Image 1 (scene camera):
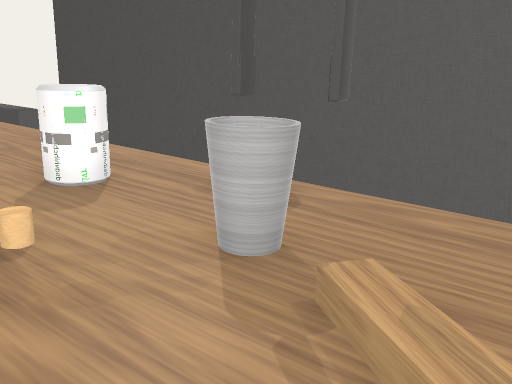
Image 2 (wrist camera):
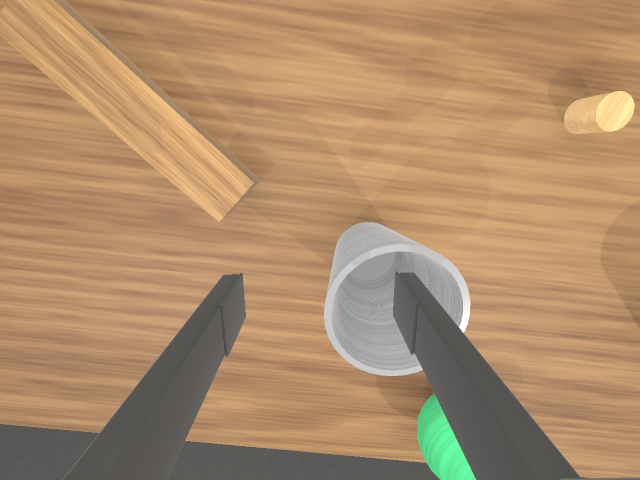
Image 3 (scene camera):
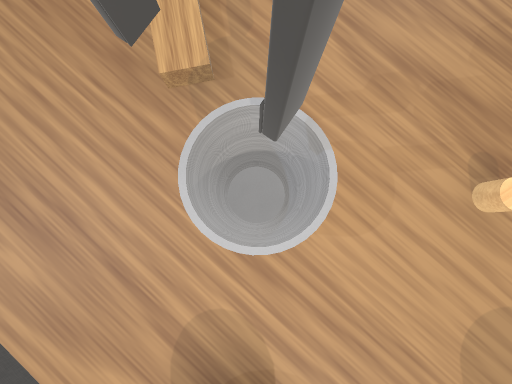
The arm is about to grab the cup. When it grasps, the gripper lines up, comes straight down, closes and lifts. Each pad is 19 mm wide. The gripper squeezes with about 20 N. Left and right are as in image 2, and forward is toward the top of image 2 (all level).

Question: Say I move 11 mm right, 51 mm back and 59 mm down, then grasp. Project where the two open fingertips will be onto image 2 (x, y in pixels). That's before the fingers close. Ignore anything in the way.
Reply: (287, 327) and (383, 326)

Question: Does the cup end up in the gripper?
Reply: No.

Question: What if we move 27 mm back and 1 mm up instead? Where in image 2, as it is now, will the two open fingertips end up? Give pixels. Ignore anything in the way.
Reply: (249, 352) and (391, 351)

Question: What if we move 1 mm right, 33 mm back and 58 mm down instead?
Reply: (271, 303) and (370, 302)

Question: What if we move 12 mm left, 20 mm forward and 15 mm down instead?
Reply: (222, 237) and (362, 236)

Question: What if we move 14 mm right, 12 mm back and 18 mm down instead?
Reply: (284, 301) and (412, 300)

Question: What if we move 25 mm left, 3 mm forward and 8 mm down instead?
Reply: (188, 280) and (330, 279)

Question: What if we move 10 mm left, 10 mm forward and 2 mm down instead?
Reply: (218, 270) and (368, 269)

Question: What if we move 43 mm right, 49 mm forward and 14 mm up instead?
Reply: (358, 175) and (545, 174)
